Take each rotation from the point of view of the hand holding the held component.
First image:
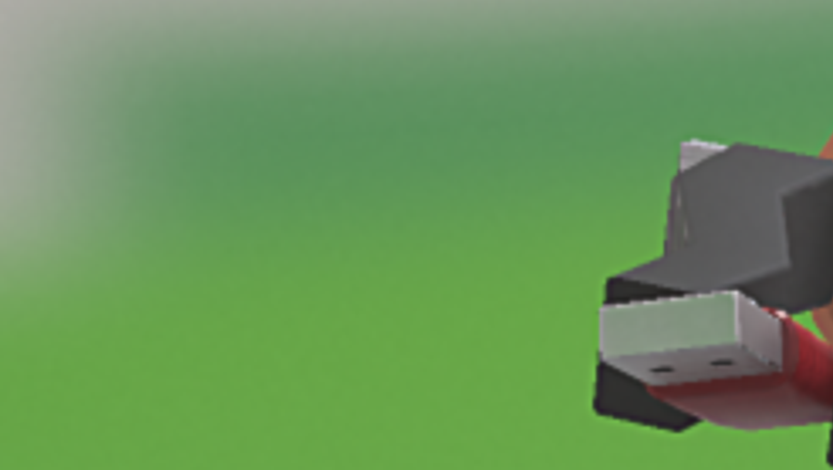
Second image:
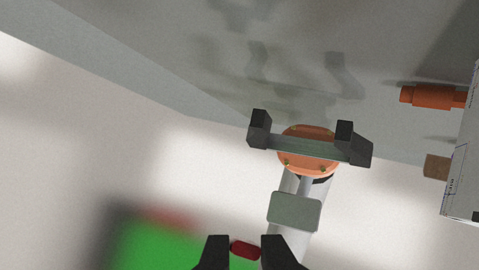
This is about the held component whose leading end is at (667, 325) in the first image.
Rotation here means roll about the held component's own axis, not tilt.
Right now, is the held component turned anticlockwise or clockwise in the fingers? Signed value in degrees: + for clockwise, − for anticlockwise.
17

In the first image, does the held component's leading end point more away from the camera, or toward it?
Toward
